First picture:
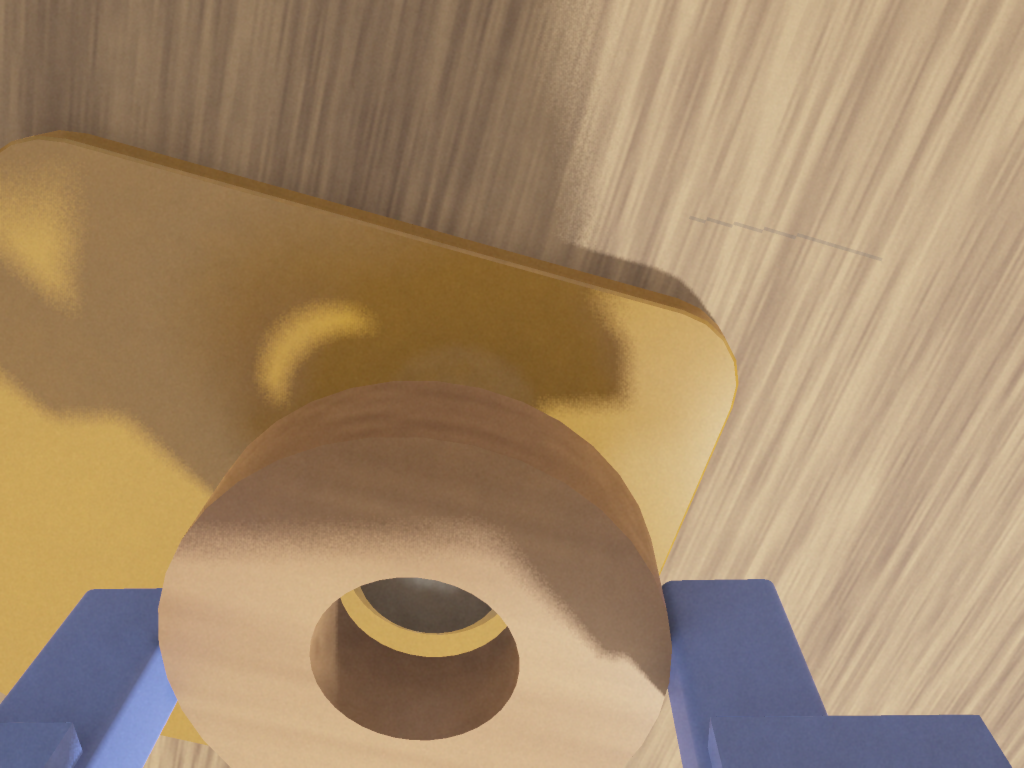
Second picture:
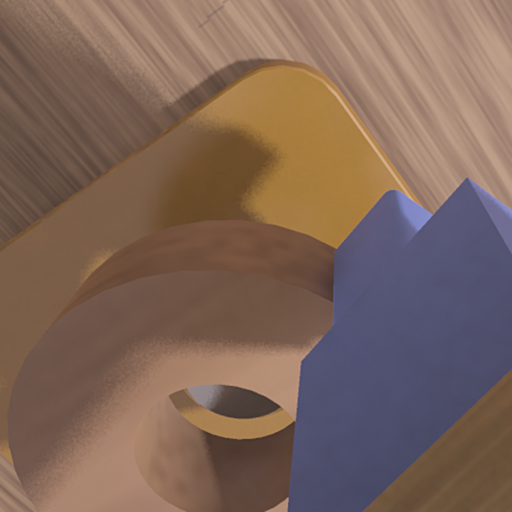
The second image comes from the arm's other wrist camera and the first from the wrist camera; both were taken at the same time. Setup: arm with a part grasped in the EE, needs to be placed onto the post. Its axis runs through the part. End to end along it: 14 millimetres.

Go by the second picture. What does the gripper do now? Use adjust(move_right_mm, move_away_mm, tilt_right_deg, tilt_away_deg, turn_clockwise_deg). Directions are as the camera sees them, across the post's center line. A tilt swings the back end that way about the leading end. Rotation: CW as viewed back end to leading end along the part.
adjust(-0.1, 0.0, 0, 0, 0)

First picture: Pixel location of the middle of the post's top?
(430, 575)

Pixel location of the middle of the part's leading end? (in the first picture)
(429, 585)

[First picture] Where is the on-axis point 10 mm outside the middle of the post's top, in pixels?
(420, 629)

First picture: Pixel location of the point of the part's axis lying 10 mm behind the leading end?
(418, 640)

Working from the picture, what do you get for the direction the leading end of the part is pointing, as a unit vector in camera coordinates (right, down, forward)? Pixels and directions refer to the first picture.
[0.03, -0.41, 0.91]

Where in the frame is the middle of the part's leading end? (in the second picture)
(238, 381)

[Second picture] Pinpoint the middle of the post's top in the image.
(240, 372)

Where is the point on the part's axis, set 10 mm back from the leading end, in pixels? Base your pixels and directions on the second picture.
(225, 433)

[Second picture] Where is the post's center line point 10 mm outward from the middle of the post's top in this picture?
(228, 422)

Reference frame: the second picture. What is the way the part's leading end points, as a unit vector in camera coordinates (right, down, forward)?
[0.00, -0.30, 0.95]

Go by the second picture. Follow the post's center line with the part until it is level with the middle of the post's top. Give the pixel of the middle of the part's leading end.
(240, 372)

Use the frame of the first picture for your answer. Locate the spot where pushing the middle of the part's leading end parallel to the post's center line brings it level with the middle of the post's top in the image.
(430, 575)

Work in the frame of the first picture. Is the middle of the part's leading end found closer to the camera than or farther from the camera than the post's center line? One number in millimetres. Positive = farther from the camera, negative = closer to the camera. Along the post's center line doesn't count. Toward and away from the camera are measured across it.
0.0
